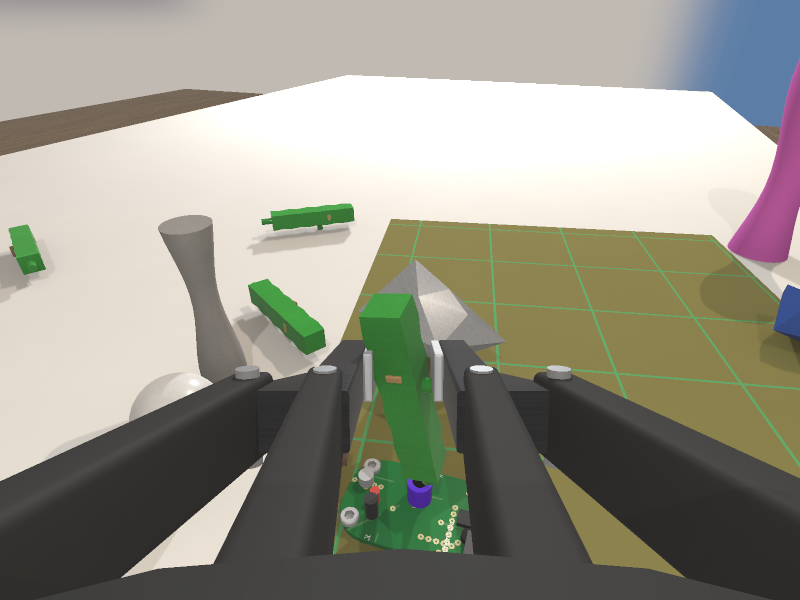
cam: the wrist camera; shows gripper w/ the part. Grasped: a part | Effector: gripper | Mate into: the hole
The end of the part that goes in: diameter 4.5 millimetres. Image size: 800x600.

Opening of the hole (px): (419, 481)
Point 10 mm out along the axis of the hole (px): (420, 461)
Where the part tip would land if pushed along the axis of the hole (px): (428, 485)
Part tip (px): (428, 480)
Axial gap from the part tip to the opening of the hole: 2.7 mm
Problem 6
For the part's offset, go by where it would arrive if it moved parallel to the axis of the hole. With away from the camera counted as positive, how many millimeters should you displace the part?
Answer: 1.3 mm
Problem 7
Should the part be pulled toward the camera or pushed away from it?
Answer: pushed
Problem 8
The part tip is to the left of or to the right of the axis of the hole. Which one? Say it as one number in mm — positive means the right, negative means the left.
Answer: 2.9
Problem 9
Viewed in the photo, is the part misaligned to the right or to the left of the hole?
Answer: Right
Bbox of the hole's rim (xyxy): [412, 475, 427, 487]
